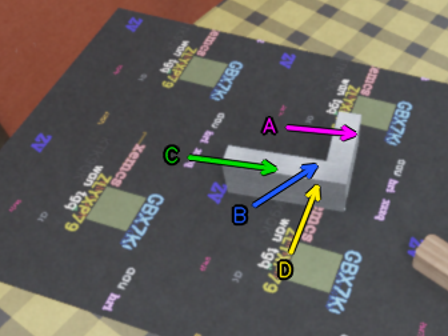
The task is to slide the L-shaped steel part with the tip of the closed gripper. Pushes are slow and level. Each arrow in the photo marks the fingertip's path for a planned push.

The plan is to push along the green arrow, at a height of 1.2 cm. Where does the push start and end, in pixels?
From (190, 157) to (274, 169)

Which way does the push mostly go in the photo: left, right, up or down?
right

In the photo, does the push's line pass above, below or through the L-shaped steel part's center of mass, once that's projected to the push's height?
Through it

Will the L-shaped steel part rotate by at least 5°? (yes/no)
no
